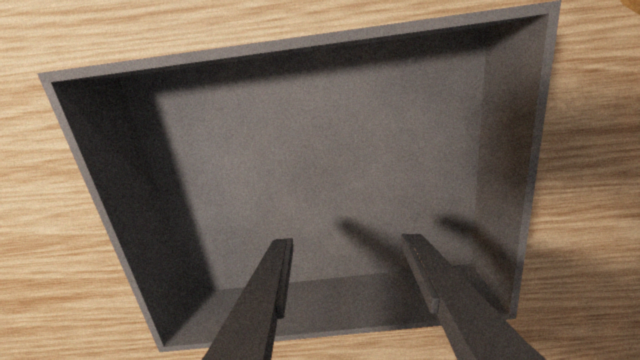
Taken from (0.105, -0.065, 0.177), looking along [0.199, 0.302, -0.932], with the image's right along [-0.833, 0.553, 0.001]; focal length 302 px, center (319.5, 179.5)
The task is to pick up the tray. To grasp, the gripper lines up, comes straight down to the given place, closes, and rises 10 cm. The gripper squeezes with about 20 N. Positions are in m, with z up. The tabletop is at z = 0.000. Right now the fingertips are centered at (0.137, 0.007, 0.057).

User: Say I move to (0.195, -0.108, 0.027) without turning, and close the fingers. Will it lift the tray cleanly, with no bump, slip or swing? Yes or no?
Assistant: Yes

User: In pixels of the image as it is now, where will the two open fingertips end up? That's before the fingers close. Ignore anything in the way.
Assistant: (62, 96) and (164, 91)

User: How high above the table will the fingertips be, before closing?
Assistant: 0.027 m

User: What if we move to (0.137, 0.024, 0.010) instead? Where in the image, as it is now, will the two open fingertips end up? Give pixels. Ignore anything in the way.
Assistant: (315, 221) and (395, 218)

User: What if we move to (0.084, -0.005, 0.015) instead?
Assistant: (365, 141) and (457, 137)

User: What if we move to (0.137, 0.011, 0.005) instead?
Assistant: (304, 202) and (383, 199)

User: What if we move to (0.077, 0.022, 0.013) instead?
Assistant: (399, 171) and (486, 167)
